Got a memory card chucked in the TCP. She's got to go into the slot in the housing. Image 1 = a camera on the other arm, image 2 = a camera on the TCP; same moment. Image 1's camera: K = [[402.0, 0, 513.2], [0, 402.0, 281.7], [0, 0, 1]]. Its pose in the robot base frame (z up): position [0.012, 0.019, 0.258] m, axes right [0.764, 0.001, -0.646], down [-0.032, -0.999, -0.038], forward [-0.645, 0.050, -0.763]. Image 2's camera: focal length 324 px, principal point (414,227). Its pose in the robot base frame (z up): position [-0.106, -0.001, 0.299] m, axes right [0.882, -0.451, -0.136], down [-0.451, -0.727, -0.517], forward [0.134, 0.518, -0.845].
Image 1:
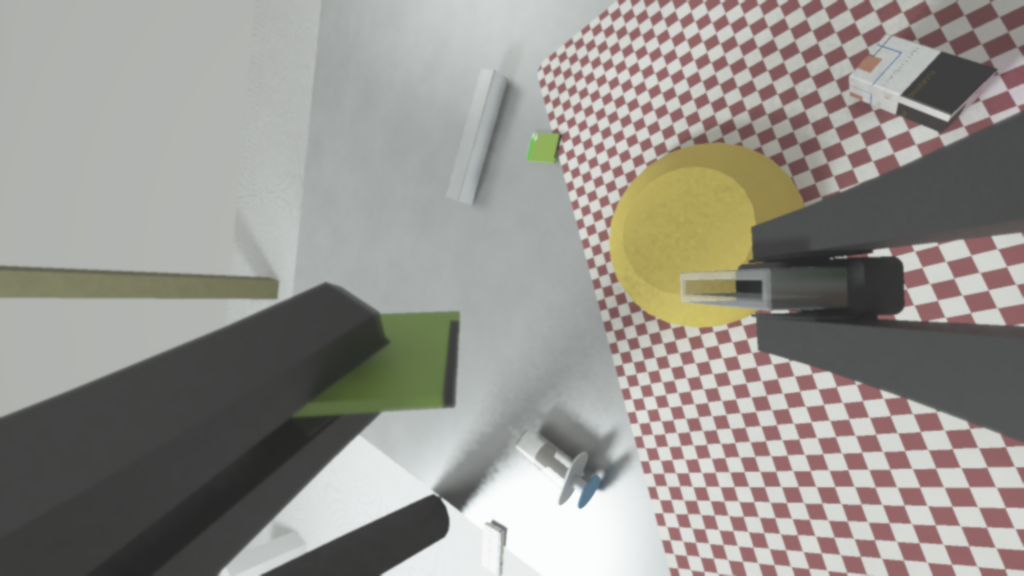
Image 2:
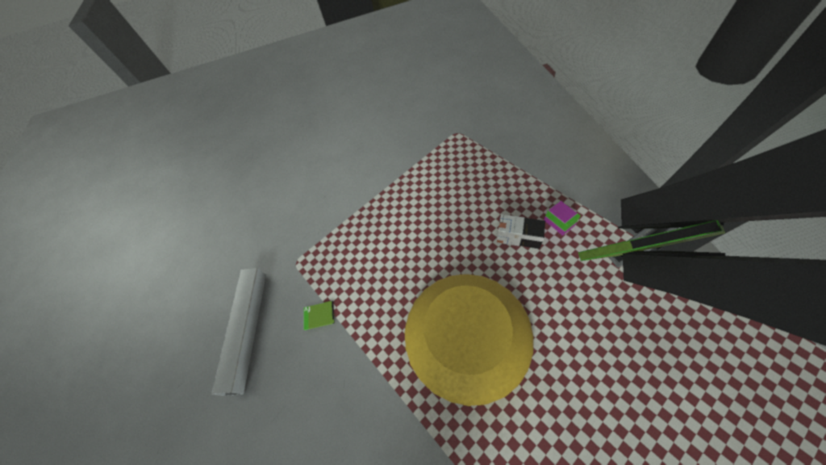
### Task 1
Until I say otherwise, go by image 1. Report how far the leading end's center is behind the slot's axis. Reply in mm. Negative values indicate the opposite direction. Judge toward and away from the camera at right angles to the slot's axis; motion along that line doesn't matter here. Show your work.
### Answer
Leading end at (458,351), slot at (716,288)
Gap along the axis ≈ 50.3 mm
Pushed straight in, it lands at (753,338)
Its miss has a component of 32.5 px toward the viewer
Scale that way ≈ 3.4 px/mm
Offset = 32.5 / 3.4 = 9.6 mm
So: -9.6
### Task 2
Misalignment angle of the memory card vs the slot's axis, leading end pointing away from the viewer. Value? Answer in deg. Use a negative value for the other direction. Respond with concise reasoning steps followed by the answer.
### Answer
If it were straight, the memory card would be seen about 93° from end-on
It's seen about 93° from end-on
Its back end leans 93 - 93 = 0°
So: 0
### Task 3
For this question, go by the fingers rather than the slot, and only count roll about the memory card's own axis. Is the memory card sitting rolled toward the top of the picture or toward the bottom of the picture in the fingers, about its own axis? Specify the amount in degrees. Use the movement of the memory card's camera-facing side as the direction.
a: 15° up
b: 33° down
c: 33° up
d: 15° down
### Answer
a
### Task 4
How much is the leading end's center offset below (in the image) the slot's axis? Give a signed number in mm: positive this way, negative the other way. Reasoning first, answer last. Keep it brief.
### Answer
Leading end at (458,351), slot at (716,288)
Gap along the axis ≈ 50.3 mm
Pushed straight in, it lands at (753,338)
Its miss has a component of 51.2 px toward the bottom of the picture
Scale that way ≈ 5.44 px/mm
Offset = 51.2 / 5.44 = 9.4 mm
So: +9.4
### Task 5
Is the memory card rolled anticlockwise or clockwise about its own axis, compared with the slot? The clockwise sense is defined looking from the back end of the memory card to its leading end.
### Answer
Clockwise
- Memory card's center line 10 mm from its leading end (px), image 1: (394,354)
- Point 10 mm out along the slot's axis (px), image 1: (667,289)
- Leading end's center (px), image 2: (665,241)
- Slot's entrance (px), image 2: (642,240)
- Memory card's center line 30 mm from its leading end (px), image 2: (642,242)
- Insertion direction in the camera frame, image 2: [0.70, 0.02, 0.71]
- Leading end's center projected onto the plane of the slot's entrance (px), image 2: (685,241)
